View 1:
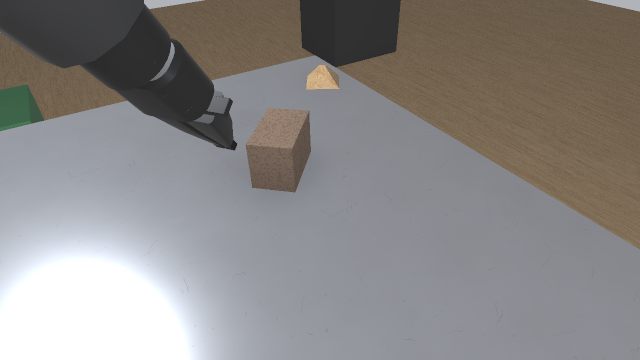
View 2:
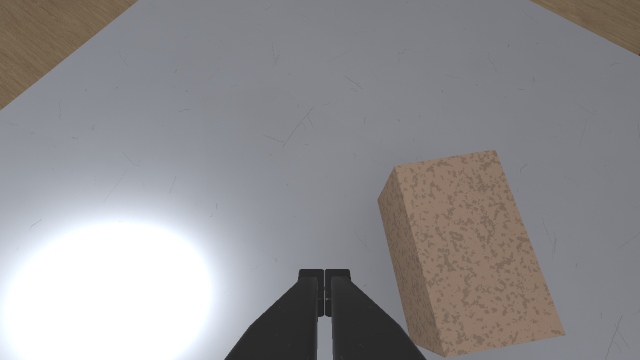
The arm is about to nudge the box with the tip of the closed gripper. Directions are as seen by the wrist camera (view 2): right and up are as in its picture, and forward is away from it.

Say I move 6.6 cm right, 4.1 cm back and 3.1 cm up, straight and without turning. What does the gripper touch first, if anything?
The box
